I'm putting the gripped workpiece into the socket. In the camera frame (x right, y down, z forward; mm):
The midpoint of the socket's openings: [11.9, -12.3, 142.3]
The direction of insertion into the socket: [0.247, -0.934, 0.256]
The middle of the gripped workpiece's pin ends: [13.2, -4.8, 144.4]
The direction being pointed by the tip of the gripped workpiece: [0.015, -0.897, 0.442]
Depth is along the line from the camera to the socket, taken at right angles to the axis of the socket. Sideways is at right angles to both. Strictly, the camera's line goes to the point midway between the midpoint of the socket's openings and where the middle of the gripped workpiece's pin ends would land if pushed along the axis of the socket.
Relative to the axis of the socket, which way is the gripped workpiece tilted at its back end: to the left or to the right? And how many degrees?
right, 13°
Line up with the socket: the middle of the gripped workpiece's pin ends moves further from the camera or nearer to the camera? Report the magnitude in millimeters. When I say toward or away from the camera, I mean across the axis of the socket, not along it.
nearer, 4.1 mm
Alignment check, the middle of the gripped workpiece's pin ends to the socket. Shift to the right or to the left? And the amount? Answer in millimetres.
left, 2.9 mm
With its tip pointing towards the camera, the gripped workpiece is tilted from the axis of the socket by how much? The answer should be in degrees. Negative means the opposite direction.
-11
